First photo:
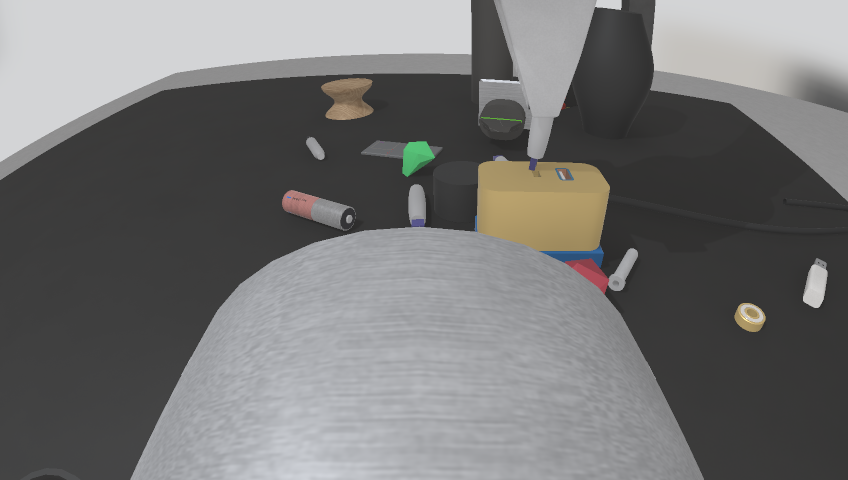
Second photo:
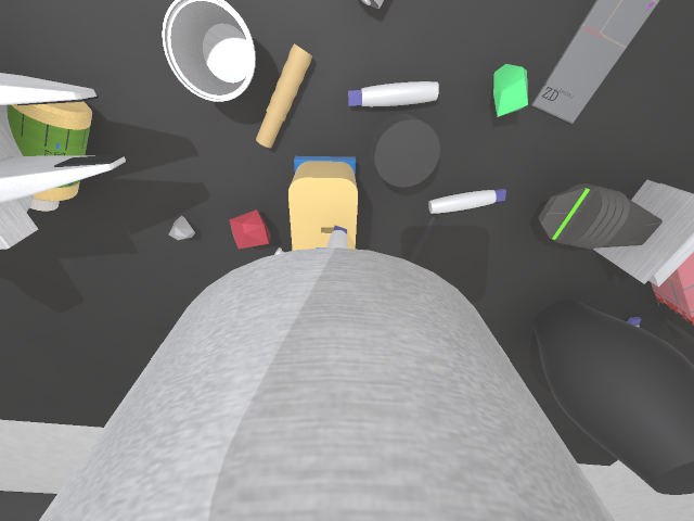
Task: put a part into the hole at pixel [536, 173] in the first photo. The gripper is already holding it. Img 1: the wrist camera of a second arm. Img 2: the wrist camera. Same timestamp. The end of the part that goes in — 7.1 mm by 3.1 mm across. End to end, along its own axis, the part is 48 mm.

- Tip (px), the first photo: (532, 167)
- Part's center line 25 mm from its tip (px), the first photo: (541, 122)
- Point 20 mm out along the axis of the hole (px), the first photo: (539, 135)
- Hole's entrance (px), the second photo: (328, 230)
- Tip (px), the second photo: (340, 229)
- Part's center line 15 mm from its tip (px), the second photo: (337, 245)
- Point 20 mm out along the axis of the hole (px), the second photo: (327, 249)
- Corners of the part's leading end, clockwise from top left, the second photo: (334, 224), (347, 229), (345, 233), (333, 229)
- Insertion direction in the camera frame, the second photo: [-0.01, -0.53, 0.85]
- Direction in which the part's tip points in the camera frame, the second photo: [0.09, -0.61, 0.79]
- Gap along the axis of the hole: 0.5 mm
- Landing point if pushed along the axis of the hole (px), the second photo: (340, 228)
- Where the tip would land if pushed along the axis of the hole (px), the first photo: (532, 168)
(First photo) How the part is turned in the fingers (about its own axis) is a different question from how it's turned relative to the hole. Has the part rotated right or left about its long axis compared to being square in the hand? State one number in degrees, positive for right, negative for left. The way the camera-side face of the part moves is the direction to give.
-18
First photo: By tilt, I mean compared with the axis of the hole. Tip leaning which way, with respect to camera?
Away from the camera.
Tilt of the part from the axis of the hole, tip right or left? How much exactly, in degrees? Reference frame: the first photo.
Left, 7°
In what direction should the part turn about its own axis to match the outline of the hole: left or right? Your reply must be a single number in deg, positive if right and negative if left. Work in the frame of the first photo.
+18
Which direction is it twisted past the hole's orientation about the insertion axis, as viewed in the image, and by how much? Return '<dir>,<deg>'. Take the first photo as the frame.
clockwise,18
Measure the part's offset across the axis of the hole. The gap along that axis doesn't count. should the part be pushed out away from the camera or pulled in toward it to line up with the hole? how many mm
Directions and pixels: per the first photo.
pulled in toward the camera, 6.0 mm
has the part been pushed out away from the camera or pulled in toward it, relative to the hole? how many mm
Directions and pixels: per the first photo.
pushed out away from the camera, 6.0 mm
